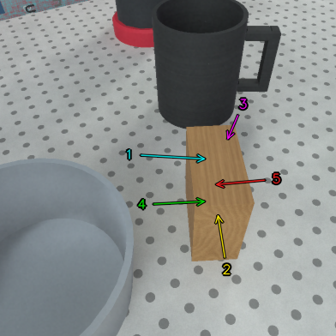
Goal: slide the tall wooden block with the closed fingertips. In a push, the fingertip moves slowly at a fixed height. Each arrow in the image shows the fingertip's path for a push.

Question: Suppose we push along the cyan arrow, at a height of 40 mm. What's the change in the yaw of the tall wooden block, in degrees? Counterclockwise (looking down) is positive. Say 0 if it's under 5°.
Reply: -33
